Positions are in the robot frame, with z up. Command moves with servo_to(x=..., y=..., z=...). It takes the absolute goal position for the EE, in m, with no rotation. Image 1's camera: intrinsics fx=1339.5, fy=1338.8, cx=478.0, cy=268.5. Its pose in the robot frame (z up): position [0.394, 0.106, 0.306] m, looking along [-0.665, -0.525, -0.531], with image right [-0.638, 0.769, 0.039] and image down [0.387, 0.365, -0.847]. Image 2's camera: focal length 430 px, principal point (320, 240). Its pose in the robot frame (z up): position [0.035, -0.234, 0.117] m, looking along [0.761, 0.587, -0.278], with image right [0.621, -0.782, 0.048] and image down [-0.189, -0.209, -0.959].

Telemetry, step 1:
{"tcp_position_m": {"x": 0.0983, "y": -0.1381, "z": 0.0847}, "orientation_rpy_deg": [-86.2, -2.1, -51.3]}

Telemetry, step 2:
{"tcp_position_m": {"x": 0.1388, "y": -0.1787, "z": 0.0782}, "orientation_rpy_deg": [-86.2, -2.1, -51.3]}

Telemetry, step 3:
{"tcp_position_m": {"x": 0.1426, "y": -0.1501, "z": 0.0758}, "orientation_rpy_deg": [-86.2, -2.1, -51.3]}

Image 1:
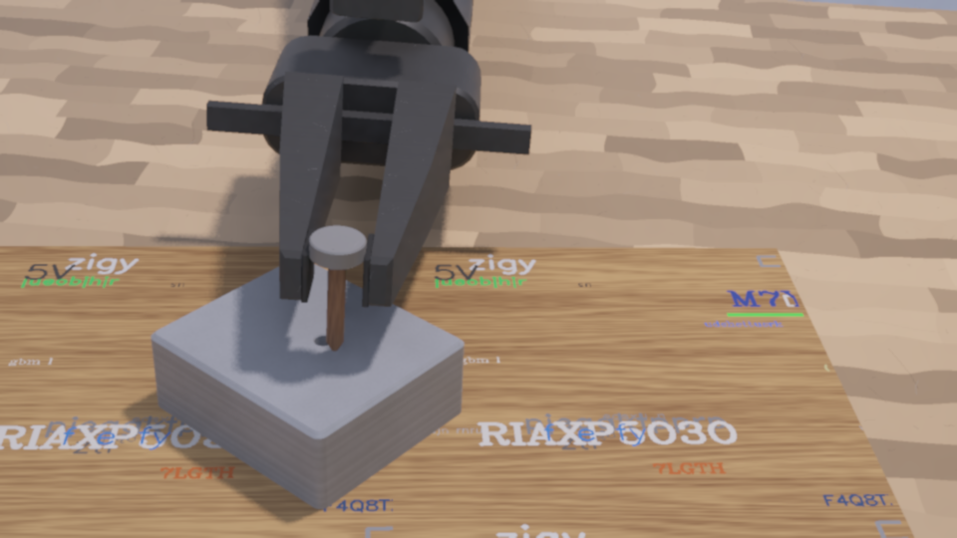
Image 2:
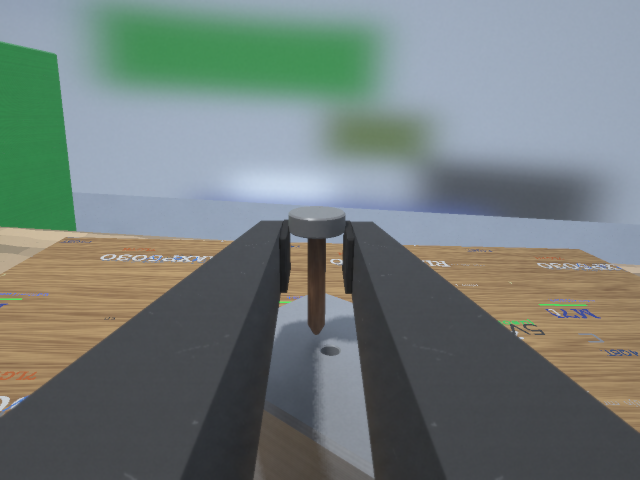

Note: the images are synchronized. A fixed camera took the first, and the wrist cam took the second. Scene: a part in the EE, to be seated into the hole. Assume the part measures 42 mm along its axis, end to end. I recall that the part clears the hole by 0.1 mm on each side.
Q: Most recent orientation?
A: [-86.2, -2.1, -51.3]

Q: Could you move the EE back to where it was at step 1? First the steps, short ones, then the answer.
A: Now at {"x": 0.1426, "y": -0.1501, "z": 0.0758}
Move by {"x": -0.0443, "y": 0.0120, "z": 0.0089}
x: 0.1426 - 0.0443 = 0.0983
y: -0.1501 + 0.0120 = -0.1381
z: 0.0758 + 0.0089 = 0.0847
Answer: servo_to(x=0.0983, y=-0.1381, z=0.0847)

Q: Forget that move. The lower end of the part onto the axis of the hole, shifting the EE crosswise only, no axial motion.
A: servo_to(x=0.1396, y=-0.1584, z=0.0758)
